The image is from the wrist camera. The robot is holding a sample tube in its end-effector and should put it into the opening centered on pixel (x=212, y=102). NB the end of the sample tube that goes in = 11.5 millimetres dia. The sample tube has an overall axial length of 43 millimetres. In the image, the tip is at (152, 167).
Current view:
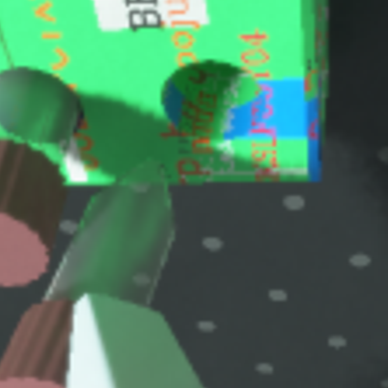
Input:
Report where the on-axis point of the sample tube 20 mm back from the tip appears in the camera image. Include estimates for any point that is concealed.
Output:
(110, 271)
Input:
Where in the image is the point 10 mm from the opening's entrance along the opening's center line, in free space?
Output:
(203, 160)
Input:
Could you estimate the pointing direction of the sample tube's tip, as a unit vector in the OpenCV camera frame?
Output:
[0.26, -0.74, 0.62]
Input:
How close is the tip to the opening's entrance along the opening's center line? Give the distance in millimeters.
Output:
2 mm
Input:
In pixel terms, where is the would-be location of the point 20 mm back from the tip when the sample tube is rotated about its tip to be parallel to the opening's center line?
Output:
(128, 286)
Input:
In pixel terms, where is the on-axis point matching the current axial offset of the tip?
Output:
(211, 111)
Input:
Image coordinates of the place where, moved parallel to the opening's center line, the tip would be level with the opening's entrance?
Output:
(154, 158)
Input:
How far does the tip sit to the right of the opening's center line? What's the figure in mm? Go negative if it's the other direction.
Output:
-6
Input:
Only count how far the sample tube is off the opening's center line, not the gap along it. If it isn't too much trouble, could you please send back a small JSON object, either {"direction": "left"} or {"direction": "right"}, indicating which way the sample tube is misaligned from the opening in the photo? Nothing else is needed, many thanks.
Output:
{"direction": "left"}
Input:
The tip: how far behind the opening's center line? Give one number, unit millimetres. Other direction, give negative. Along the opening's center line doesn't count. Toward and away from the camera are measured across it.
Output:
+12
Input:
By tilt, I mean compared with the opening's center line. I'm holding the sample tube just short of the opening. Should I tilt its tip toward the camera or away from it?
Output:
Toward the camera.
